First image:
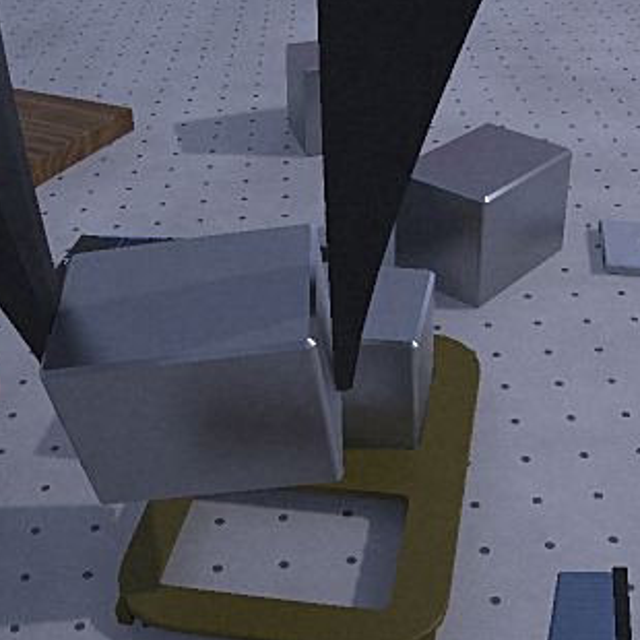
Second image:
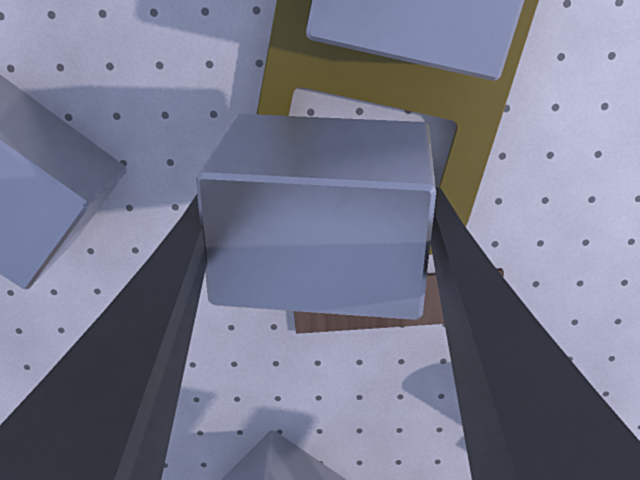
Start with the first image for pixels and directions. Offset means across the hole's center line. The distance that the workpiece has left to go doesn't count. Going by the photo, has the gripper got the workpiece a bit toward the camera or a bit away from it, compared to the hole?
A bit away from the camera, 4.0 mm.

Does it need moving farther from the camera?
No.

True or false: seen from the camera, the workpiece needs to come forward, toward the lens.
True

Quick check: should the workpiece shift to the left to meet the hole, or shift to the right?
It should shift to the right.

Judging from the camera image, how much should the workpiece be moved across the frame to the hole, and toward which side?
9.8 mm toward the right

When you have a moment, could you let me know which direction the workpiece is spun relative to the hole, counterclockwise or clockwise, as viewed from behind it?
Counterclockwise

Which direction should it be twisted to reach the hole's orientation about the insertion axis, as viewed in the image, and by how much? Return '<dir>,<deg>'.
clockwise,11

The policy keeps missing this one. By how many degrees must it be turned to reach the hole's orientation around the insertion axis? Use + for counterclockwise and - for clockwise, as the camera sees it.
-11°

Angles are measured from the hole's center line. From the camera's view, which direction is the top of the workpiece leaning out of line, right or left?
Left

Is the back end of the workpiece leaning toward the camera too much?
Yes

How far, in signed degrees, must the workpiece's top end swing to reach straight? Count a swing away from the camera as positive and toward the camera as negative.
+8°
